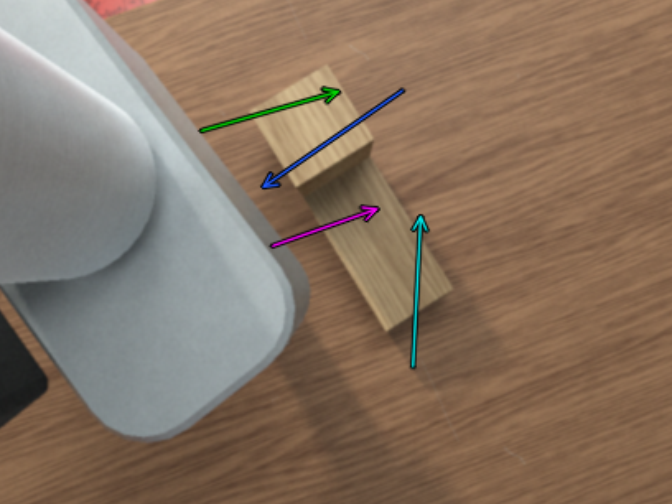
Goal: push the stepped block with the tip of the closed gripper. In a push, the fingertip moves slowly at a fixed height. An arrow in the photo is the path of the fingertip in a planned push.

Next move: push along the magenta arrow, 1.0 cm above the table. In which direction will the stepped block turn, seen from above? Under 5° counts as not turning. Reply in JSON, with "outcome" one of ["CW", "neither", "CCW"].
{"outcome": "CCW"}
